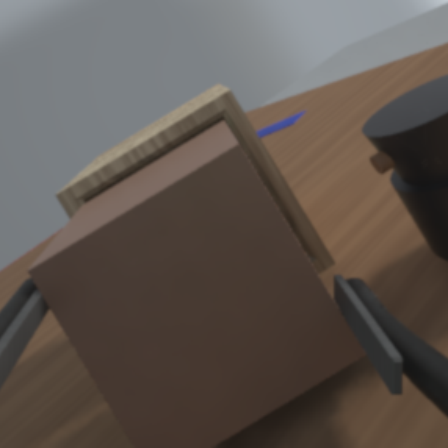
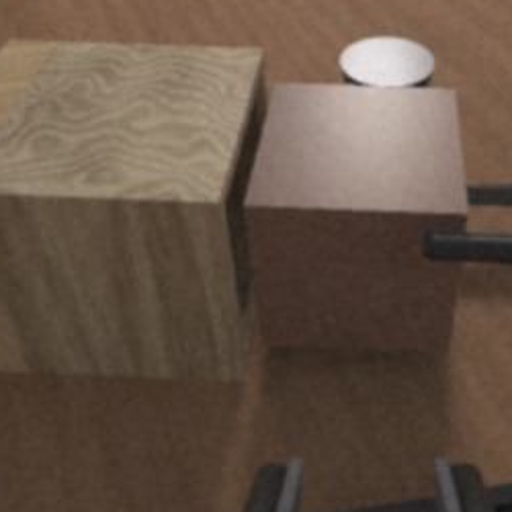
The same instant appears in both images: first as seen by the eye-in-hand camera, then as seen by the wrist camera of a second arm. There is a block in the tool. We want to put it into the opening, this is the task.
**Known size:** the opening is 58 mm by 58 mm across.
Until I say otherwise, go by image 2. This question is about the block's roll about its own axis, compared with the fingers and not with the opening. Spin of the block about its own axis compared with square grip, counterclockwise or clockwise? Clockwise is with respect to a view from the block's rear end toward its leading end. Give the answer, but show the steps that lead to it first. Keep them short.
Across its leading end, its midline runs from (260, 137) to (273, 274)
Square in the fingers, that would run from (269, 118) to (266, 301)
So it's rolled about 31° counterclockwise
Answer: counterclockwise
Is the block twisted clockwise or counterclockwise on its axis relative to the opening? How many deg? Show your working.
Across its leading end, its midline runs from (260, 137) to (273, 274)
Matched to the opening, that would run from (260, 137) to (273, 274)
So it's rolled about 0°
Answer: 0 deg
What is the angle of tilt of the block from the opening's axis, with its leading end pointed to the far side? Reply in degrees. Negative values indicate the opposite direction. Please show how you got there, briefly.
If it were straight, the block would be seen about 81° from end-on
It's seen about 81° from end-on
Its rear end leans 81 - 81 = 0°
Answer: 0
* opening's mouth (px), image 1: (195, 229)
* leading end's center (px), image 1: (196, 233)
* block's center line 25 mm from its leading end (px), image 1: (196, 261)
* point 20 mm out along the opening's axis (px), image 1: (196, 250)
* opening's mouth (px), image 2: (254, 211)
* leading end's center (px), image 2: (267, 211)
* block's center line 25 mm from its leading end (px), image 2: (349, 214)
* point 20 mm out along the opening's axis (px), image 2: (319, 213)
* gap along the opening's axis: 4.1 mm
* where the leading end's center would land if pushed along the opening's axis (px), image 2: (254, 211)
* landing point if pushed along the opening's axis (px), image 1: (195, 229)
